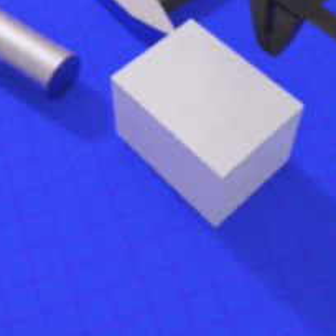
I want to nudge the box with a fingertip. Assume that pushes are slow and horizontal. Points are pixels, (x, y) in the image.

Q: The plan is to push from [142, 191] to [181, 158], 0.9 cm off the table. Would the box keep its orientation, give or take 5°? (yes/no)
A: yes
